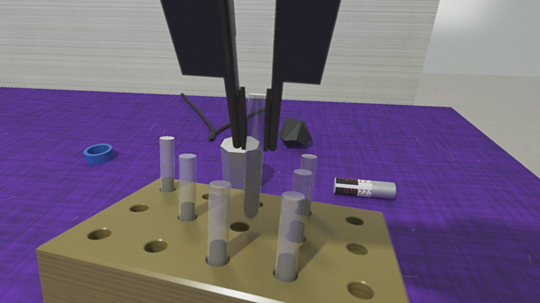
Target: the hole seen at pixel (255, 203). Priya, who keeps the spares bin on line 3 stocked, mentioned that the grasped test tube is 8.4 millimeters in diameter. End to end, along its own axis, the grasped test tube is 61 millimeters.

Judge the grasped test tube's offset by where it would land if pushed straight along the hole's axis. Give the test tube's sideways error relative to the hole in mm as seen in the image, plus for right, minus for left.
-2.0 mm
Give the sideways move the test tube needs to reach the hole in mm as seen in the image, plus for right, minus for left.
+2.0 mm
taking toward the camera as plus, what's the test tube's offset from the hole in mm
+31.1 mm
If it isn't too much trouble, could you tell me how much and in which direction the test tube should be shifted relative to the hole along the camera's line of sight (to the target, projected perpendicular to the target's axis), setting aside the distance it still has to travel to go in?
31.1 mm away from the camera
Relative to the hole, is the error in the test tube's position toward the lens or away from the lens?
Toward the lens
